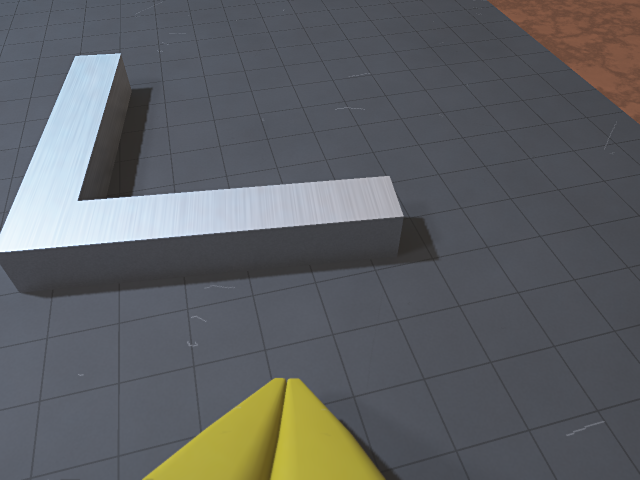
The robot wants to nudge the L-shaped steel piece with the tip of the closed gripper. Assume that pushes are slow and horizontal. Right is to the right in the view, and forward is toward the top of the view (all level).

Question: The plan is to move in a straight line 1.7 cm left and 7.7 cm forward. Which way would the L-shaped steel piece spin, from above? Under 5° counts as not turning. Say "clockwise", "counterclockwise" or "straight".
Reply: counterclockwise
